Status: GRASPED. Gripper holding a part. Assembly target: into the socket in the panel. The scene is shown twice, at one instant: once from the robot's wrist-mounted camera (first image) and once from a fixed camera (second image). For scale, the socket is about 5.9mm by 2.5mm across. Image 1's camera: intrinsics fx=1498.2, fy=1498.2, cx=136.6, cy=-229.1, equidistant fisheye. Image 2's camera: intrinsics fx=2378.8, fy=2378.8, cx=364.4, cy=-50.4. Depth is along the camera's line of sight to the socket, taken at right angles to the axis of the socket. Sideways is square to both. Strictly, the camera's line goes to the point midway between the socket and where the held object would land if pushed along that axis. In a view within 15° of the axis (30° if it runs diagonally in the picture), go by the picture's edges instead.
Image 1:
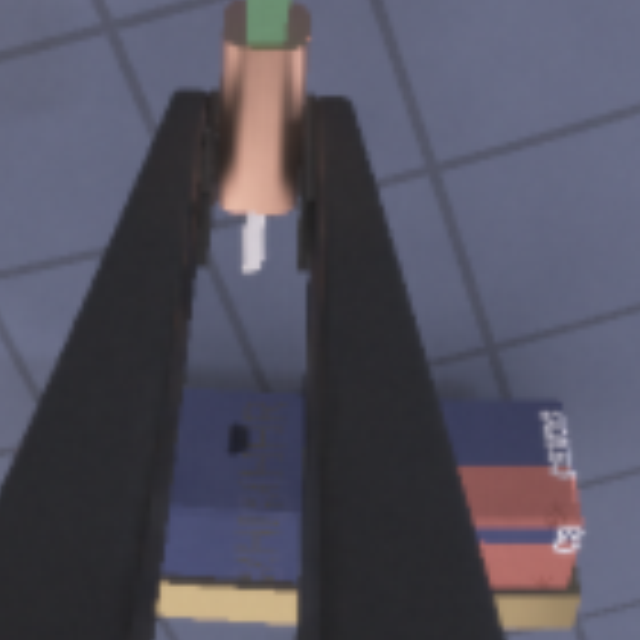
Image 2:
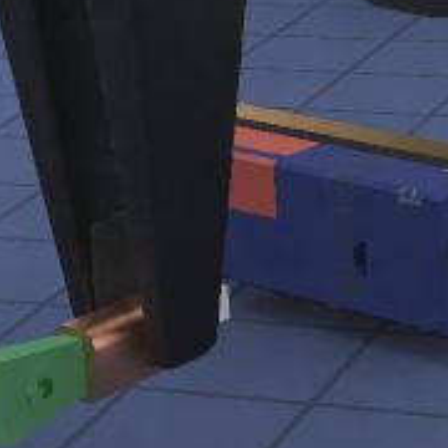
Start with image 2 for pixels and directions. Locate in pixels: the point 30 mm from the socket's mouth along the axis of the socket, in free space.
(225, 318)
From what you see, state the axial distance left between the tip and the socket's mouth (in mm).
29.9 mm
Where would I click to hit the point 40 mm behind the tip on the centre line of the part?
(15, 390)
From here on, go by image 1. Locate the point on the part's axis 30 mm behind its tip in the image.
(267, 16)
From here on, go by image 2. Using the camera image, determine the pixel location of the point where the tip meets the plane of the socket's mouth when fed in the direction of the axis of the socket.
(358, 241)
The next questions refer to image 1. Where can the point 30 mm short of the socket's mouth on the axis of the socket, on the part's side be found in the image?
(252, 243)
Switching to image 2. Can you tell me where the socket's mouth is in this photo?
(360, 258)
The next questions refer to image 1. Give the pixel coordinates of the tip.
(252, 259)
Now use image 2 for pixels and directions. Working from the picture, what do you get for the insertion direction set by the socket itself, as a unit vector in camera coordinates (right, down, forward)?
[0.65, -0.19, 0.73]
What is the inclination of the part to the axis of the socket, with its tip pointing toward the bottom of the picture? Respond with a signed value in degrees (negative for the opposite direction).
0
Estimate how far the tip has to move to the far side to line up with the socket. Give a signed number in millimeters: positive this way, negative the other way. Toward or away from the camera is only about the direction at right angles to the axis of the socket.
+1.1
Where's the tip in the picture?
(224, 300)
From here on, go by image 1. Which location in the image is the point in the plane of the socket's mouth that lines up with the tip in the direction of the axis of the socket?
(239, 454)
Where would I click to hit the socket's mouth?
(238, 438)
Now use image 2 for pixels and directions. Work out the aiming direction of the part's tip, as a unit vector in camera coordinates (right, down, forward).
[0.65, -0.19, 0.73]
